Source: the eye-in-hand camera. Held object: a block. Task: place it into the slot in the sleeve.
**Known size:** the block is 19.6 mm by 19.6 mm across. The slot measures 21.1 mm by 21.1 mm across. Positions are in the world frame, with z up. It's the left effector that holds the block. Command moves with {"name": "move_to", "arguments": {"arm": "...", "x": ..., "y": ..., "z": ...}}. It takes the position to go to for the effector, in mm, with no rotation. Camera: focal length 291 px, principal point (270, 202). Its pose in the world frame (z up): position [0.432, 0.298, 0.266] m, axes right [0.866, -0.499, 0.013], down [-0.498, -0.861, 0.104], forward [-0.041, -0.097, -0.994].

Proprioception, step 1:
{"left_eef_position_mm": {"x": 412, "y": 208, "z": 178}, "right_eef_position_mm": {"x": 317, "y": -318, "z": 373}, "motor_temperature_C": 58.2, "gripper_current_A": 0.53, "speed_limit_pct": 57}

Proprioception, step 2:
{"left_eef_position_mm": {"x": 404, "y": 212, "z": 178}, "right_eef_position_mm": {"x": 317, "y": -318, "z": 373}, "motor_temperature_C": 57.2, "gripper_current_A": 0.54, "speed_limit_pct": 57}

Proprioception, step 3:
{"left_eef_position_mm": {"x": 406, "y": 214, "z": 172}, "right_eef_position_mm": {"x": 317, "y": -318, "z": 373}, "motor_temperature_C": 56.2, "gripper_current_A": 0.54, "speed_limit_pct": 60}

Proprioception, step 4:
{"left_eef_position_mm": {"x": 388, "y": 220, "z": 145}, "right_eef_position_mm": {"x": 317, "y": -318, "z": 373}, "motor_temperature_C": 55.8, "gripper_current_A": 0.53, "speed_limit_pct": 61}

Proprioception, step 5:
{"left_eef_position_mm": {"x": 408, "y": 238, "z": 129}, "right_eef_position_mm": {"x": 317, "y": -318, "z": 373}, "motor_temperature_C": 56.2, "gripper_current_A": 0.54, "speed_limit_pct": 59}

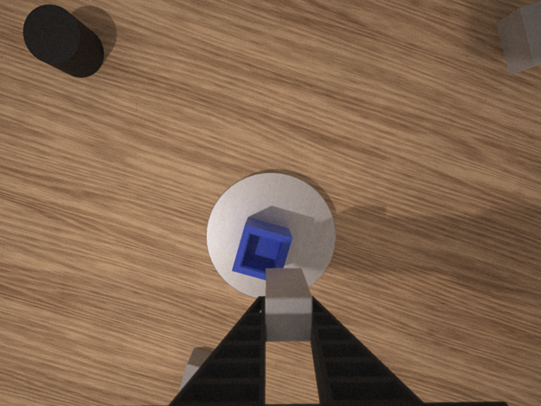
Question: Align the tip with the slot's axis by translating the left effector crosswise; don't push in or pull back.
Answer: {"name": "move_to", "arguments": {"arm": "left", "x": 402, "y": 253, "z": 129}}
